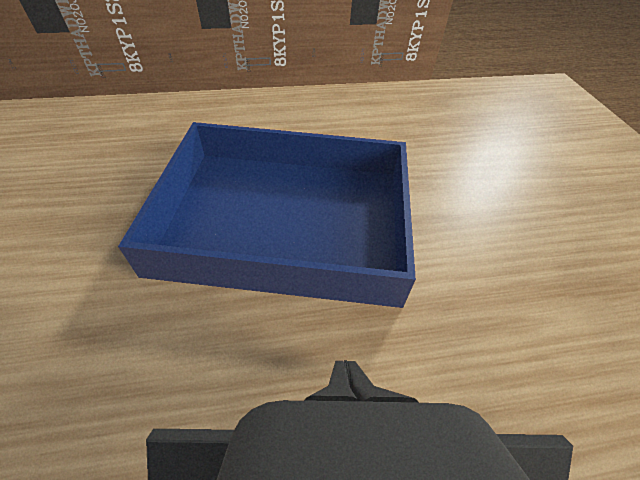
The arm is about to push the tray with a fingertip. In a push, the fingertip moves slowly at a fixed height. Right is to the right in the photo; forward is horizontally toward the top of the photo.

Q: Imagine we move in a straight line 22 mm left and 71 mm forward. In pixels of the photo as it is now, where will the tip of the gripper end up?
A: [303, 252]

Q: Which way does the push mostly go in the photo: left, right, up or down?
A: up

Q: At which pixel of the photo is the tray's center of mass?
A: [285, 209]

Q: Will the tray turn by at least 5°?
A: No
